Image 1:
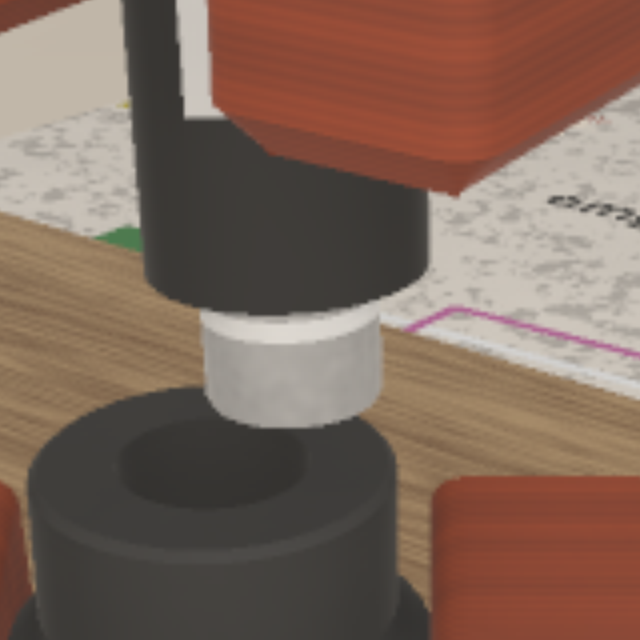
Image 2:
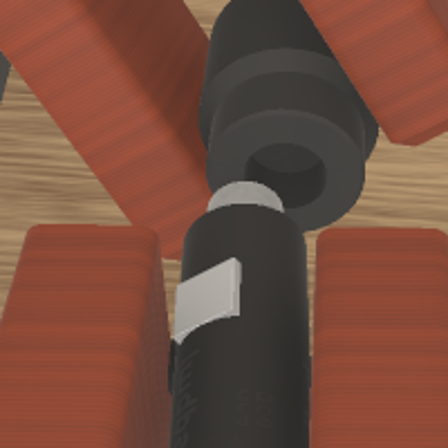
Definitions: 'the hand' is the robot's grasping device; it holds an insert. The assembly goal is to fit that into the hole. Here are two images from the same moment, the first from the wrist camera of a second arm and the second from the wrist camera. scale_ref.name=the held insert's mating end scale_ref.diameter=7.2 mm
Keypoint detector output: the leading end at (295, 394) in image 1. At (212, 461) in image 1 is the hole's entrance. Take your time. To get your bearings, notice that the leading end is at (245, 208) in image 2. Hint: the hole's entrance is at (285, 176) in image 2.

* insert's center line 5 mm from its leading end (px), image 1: (288, 279)
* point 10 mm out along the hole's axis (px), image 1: (202, 242)
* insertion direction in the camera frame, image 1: [0.00, 0.88, 0.47]
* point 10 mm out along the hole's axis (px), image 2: (280, 244)
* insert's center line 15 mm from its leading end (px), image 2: (243, 322)
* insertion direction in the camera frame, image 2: [0.01, -0.63, 0.77]
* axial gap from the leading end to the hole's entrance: 3.8 mm
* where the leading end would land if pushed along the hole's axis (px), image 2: (247, 183)
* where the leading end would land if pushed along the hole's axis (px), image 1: (297, 475)

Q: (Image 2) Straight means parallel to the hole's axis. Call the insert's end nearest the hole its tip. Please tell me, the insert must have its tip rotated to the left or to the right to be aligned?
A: To the right.

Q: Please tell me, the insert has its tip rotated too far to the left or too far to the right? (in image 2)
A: Too far to the left.

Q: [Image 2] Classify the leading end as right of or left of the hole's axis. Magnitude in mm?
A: 3.6 mm left

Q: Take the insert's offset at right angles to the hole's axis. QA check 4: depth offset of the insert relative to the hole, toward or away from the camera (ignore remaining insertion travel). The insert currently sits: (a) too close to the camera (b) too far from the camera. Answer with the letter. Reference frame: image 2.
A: b

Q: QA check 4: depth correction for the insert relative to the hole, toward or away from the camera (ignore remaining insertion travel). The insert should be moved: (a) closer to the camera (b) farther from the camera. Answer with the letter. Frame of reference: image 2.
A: a

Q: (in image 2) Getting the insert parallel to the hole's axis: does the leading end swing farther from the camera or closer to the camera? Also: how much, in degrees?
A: 1° farther

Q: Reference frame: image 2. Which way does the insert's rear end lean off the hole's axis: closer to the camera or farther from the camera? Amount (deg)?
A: 1° farther

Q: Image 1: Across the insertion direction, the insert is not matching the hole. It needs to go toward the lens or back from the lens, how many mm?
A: Back from the lens, 1.5 mm.

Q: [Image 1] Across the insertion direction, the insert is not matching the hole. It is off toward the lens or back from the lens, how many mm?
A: Toward the lens, 1.5 mm.
